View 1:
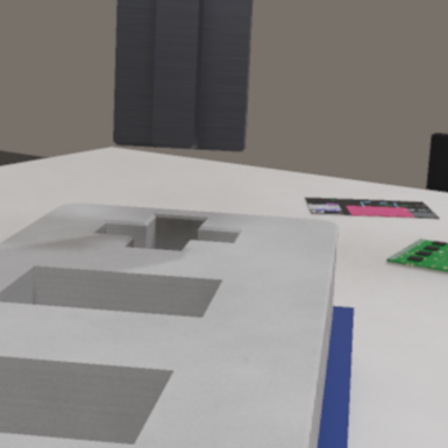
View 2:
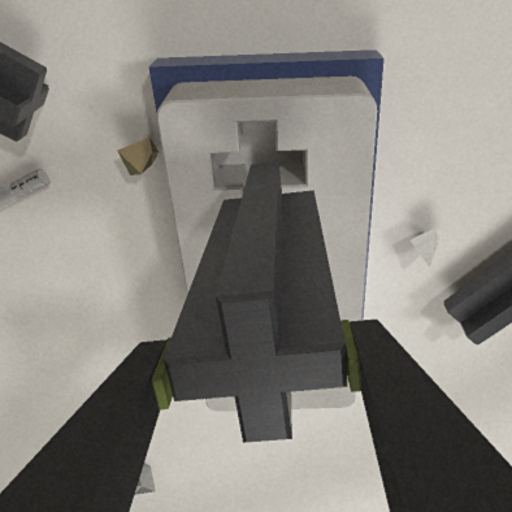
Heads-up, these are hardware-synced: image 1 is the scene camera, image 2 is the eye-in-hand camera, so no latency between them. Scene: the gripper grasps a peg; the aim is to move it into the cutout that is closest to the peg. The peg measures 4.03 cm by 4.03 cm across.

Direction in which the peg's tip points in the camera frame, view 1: [-0.05, 0.99, 0.13]
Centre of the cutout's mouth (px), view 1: (166, 230)
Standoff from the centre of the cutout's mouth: 28.3 mm
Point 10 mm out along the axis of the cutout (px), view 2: (258, 178)
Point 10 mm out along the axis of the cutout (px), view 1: (167, 201)
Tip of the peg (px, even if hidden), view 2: (270, 207)
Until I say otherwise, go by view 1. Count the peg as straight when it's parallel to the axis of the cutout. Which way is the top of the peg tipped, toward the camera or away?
away
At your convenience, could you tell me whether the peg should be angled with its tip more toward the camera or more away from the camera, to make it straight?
Away
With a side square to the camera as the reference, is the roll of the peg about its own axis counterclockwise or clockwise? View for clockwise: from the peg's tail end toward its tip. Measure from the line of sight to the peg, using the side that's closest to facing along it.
Clockwise
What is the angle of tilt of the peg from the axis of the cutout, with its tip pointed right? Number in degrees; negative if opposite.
-1.2
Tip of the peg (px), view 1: (180, 148)
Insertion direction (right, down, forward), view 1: [-0.05, 0.96, 0.28]
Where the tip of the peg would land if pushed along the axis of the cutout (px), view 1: (179, 236)
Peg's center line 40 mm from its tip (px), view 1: (185, 17)
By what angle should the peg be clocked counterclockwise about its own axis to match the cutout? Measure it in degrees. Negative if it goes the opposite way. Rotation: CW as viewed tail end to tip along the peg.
-4.3
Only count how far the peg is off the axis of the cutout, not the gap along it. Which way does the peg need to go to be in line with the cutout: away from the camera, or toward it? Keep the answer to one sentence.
It needs to go away from the camera.
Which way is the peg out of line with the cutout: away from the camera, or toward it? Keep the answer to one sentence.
It is out of line toward the camera.
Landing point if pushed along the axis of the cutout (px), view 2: (270, 182)
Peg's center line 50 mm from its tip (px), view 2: (266, 248)
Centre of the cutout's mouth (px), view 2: (258, 170)
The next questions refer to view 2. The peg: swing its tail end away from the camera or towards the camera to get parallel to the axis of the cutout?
Away
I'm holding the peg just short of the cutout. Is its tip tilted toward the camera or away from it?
Away from the camera.
